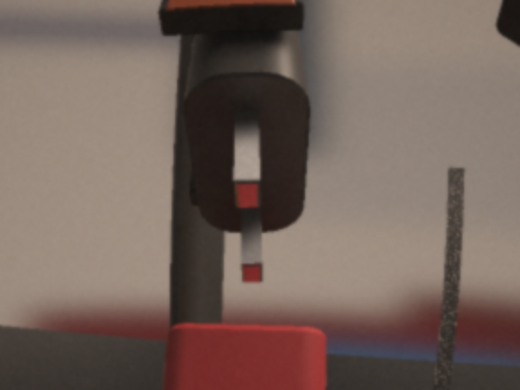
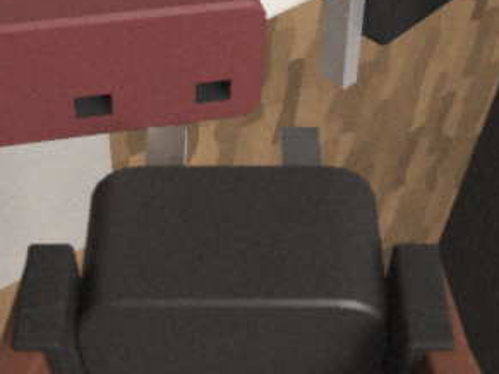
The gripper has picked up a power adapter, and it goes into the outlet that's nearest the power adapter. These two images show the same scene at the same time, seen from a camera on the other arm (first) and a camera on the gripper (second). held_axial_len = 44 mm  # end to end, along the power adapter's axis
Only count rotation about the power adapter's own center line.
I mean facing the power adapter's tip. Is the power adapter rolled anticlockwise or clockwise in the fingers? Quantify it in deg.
0 degrees
